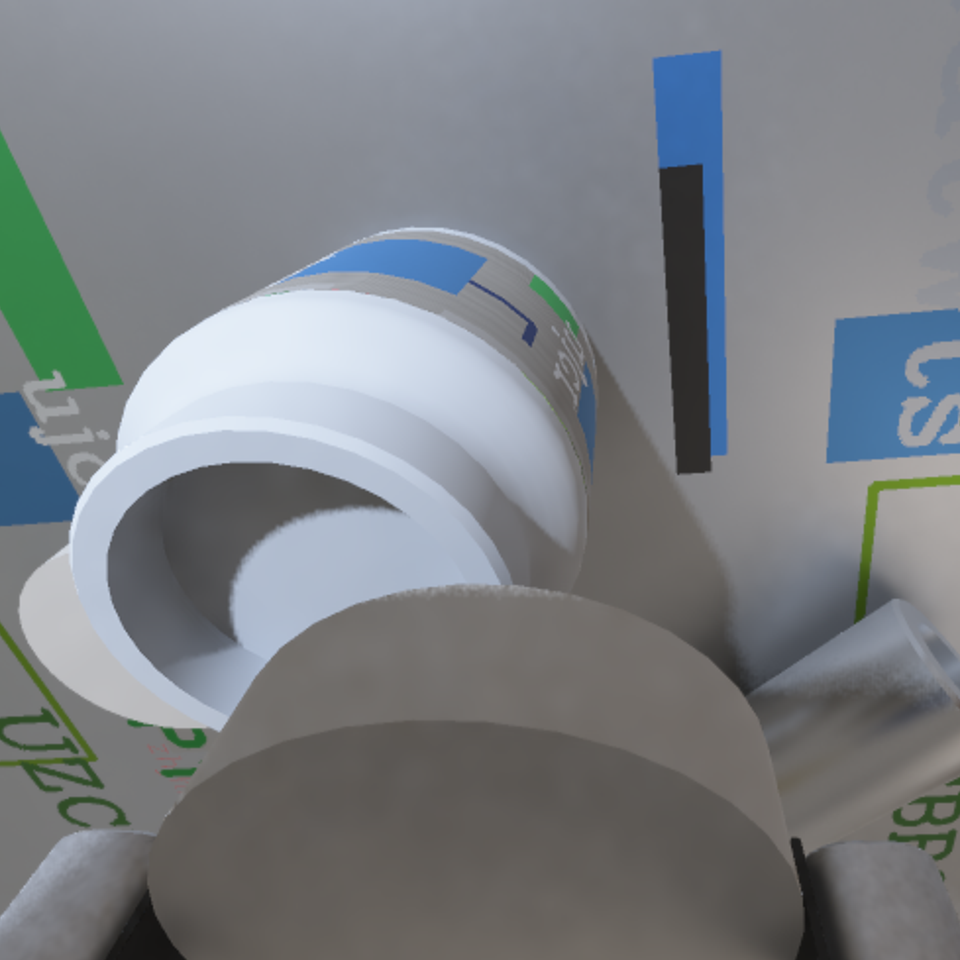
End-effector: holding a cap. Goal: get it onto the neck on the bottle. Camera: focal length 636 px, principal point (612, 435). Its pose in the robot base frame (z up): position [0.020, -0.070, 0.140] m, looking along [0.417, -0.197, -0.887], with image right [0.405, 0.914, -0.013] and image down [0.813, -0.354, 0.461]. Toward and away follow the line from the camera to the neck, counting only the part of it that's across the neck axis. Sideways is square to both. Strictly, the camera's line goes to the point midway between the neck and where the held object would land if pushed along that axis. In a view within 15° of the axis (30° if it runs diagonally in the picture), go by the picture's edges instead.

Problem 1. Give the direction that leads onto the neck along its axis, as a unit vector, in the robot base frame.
[0.00, 0.00, -1.00]
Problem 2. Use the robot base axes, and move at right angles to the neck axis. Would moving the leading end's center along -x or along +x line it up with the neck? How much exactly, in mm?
-x, 22 mm
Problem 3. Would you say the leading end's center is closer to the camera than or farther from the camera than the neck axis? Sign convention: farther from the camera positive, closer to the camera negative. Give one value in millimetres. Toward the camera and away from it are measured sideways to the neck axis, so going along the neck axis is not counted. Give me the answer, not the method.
+3
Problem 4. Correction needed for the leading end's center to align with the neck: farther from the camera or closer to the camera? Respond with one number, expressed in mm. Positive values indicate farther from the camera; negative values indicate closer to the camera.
-3
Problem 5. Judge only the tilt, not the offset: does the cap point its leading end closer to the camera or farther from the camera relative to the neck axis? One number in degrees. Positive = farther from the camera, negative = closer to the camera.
0.0
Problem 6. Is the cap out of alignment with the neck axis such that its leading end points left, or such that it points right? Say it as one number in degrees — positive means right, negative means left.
0.0
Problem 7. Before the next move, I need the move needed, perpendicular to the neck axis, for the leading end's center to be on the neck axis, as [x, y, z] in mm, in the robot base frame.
[-21.8, -16.4, 0.0]
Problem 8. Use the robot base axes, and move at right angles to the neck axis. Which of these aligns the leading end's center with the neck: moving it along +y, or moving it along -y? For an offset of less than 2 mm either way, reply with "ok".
-y
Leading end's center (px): (507, 785)
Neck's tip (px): (297, 619)
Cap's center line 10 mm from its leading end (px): (489, 888)
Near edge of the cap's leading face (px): (605, 601)
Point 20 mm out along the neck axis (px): (188, 792)
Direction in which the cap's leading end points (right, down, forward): [0.01, -0.46, 0.89]
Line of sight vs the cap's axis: 56.8°
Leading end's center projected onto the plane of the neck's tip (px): (520, 704)
